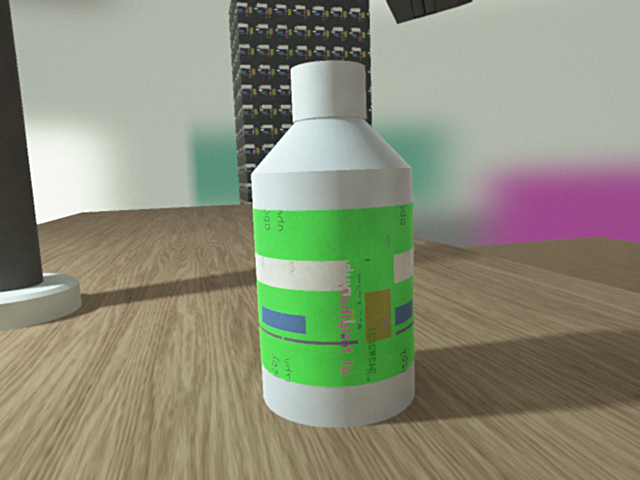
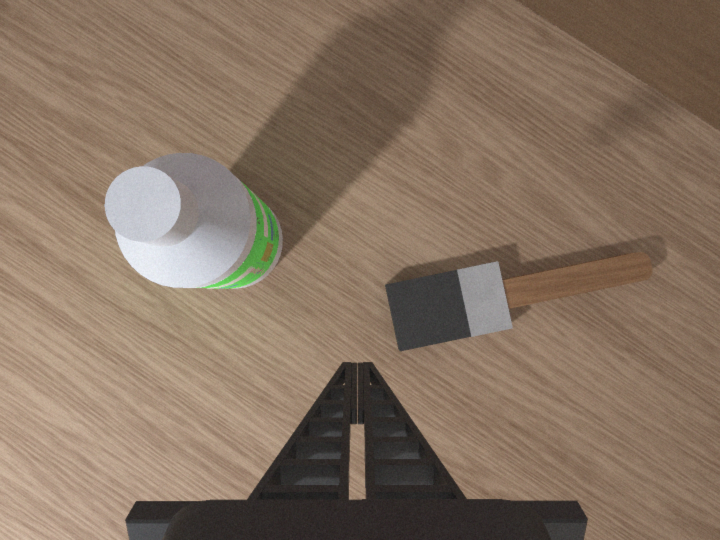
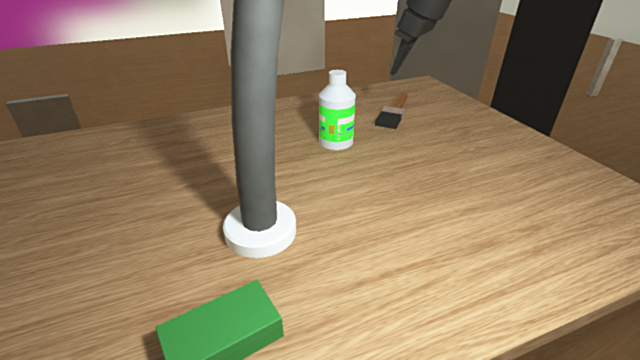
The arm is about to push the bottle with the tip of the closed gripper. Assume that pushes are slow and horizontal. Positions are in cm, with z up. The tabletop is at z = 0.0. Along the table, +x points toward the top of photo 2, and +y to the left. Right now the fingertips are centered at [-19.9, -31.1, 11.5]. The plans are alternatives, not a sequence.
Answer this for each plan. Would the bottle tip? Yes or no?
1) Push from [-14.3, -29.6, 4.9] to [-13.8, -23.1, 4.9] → No
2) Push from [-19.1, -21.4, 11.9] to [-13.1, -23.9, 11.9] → Yes
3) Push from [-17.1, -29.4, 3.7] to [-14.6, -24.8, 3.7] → No
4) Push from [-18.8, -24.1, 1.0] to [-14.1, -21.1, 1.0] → No
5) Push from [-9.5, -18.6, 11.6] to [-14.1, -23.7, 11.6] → Yes
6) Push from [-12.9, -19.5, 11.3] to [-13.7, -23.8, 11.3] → Yes
